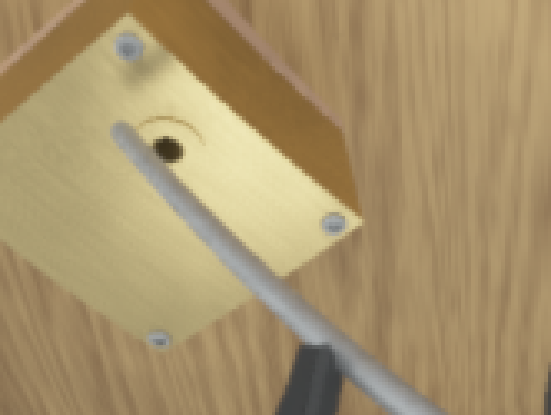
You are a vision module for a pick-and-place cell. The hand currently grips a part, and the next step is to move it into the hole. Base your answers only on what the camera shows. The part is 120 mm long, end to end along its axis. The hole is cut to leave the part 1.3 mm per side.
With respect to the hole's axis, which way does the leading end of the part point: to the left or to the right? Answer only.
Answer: Left
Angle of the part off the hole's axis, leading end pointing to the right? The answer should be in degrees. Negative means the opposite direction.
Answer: -31
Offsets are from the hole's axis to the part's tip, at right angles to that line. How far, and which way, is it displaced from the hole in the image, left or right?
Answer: 11.1 mm left
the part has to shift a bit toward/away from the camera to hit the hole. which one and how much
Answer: away, 9.1 mm
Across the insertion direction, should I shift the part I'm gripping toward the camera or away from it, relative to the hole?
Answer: I should shift it away from the camera.
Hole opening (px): [167, 150]
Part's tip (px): [120, 131]
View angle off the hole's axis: 36°
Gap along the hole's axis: 9.5 mm
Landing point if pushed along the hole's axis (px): [126, 107]
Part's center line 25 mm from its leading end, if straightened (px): [105, 204]
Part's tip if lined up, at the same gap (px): [165, 174]
